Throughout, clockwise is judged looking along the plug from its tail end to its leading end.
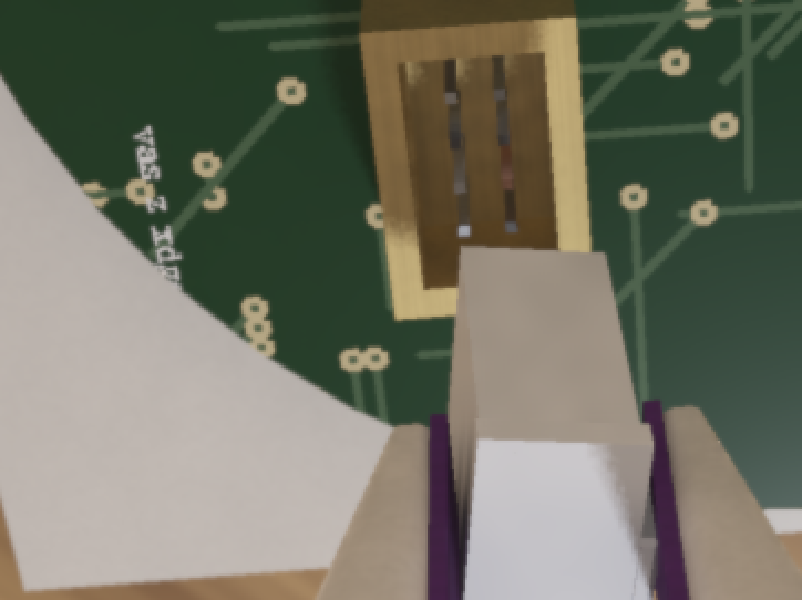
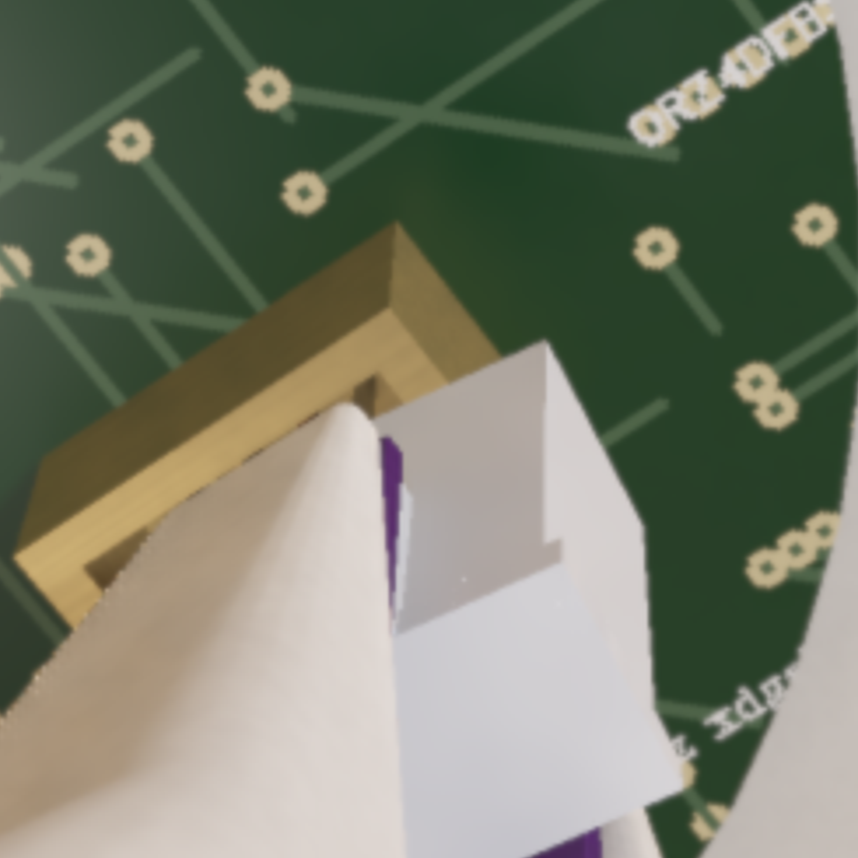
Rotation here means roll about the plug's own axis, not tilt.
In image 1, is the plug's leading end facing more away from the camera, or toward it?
away

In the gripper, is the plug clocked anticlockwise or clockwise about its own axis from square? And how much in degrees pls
clockwise, 8 deg
